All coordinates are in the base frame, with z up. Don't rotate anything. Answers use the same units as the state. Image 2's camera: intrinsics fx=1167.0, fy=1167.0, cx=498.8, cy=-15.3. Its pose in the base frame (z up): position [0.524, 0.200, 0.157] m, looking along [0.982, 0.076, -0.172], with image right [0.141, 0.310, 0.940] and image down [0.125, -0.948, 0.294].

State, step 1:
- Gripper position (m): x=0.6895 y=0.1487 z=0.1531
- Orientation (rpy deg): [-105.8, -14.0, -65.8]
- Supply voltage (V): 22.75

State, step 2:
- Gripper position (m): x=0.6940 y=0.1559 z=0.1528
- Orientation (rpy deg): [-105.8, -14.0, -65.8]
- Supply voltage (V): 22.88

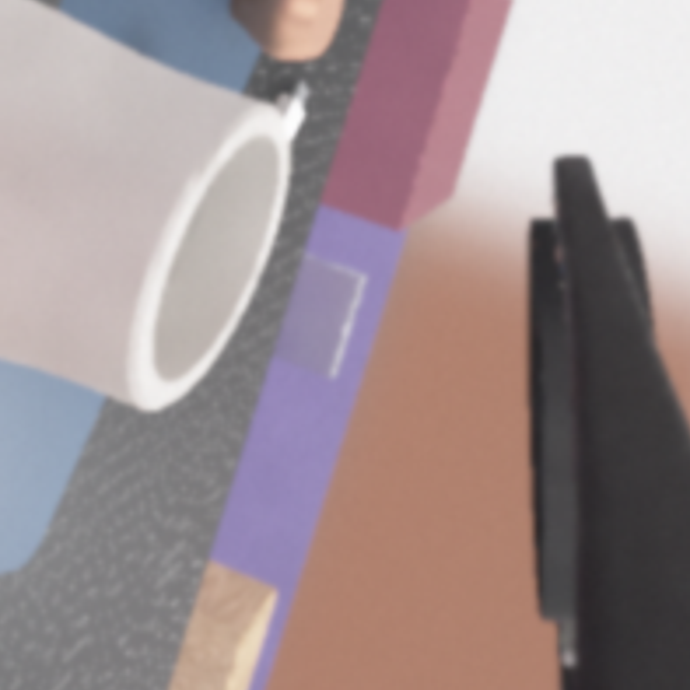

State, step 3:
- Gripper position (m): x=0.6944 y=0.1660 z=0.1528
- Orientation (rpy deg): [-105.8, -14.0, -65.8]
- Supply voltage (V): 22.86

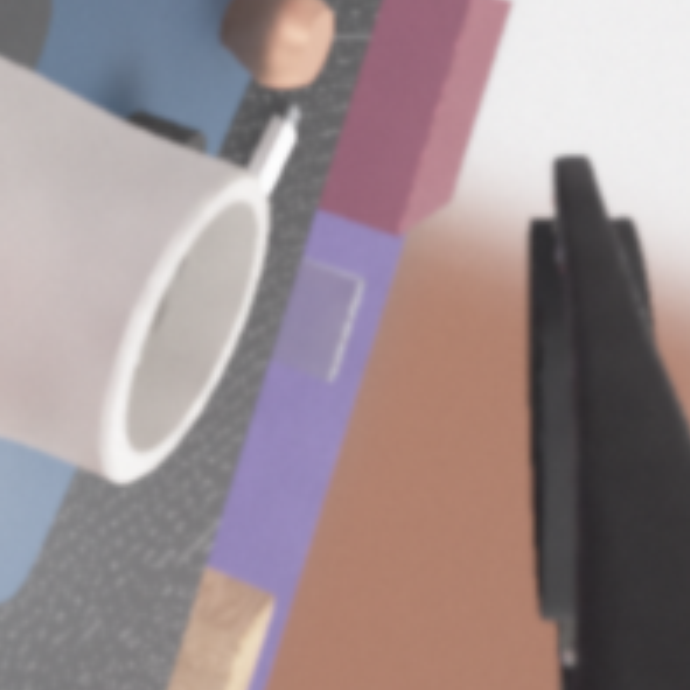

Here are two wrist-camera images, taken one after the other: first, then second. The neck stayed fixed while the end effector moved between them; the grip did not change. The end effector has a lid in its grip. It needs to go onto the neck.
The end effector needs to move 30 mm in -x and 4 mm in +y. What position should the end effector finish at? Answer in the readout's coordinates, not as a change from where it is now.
x=0.6644 y=0.1700 z=0.1528

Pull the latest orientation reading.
[-105.8, -14.0, -65.8]
